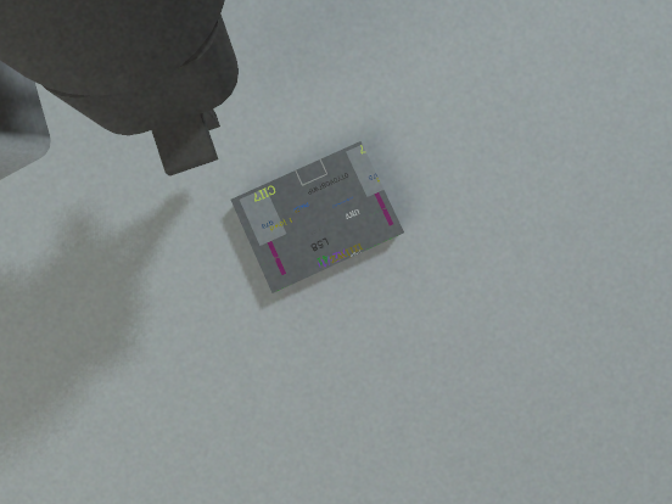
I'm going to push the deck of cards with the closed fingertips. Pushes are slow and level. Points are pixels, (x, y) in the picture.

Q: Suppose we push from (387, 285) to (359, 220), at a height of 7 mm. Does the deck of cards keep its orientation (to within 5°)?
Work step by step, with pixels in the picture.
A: In the picture, it goes mostly up.
The center of mass is at (316, 217).
The push's line passes right of the center of mass.
Pushing up, right of the center of mass, turns it counterclockwise.
Answer: No
